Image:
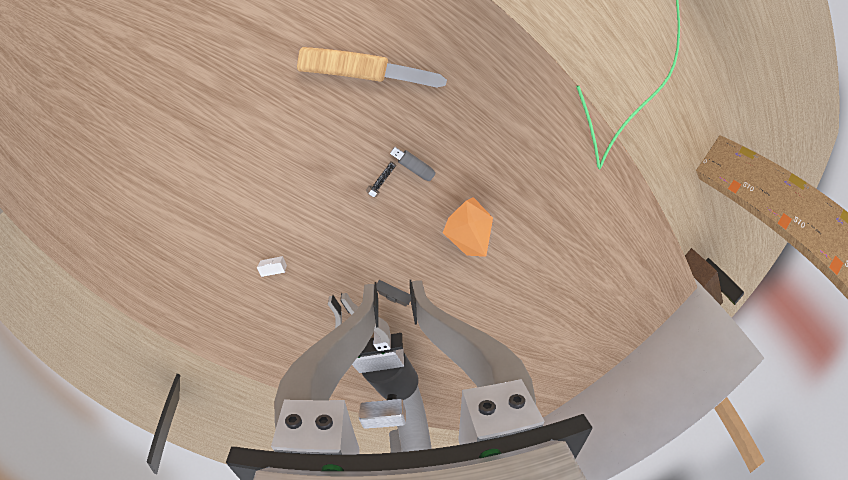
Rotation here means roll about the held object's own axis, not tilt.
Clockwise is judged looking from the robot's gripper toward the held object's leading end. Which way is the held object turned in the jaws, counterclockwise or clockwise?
clockwise
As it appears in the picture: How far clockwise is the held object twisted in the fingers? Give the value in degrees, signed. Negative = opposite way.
30
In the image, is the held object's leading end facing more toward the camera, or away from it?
away
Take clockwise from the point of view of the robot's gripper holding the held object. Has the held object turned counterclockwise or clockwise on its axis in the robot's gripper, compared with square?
clockwise
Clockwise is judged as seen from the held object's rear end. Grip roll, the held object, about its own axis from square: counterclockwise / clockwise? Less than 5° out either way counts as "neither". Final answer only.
clockwise
